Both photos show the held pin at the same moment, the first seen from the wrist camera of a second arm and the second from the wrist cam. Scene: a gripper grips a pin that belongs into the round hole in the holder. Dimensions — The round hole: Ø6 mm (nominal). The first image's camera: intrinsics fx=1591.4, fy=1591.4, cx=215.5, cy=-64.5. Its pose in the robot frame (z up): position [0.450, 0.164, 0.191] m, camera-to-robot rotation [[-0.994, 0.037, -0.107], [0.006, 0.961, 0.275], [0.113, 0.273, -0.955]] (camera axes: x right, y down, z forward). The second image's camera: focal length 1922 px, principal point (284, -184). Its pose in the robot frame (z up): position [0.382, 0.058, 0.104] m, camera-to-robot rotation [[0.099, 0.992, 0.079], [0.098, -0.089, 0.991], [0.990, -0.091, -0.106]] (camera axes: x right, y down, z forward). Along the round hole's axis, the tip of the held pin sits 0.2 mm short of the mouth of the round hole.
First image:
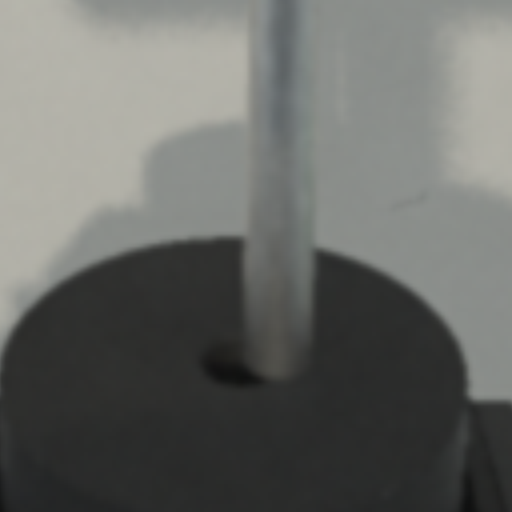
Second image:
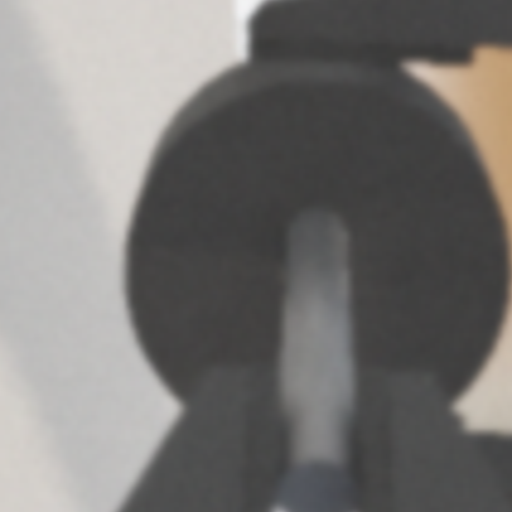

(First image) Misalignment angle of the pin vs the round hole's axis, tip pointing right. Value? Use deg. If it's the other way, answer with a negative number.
0
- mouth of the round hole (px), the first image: (239, 359)
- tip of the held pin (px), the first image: (277, 358)
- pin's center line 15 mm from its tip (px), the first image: (280, 185)
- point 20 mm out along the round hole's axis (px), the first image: (242, 127)
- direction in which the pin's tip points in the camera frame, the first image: [0.00, 0.94, 0.35]
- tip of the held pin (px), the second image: (316, 236)
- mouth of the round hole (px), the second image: (315, 266)
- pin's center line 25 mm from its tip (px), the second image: (317, 331)
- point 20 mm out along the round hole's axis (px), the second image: (317, 343)
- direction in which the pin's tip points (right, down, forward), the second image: [0.01, -0.08, 1.00]
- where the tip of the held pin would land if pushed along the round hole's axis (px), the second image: (316, 235)
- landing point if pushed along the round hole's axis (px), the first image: (277, 360)
